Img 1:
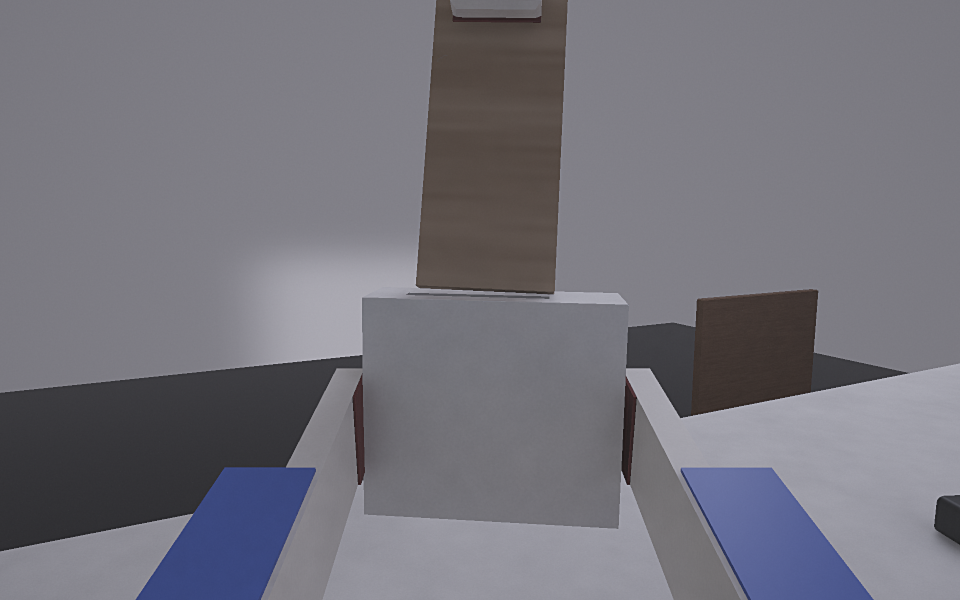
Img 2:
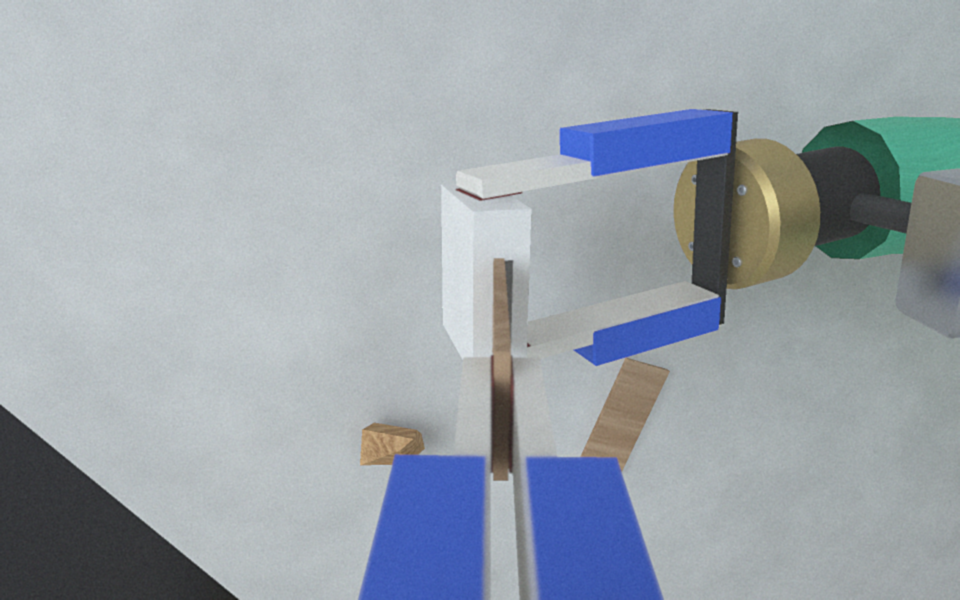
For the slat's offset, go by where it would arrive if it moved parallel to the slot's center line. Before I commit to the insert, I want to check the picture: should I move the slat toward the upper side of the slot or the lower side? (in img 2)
Move it toward the lower side in the picture.
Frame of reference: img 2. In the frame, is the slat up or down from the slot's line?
It's up from the line in the frame.
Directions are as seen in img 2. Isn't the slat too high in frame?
Yes
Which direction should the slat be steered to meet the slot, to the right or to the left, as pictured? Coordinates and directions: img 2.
It should be steered to the right.
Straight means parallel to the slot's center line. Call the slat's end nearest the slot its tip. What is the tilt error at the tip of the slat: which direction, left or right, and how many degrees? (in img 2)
Right, 15°
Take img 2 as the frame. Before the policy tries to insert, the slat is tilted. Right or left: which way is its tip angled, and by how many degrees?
Right, 15 degrees
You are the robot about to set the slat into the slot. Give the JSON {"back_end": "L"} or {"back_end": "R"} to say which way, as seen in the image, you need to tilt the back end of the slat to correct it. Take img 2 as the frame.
{"back_end": "R"}
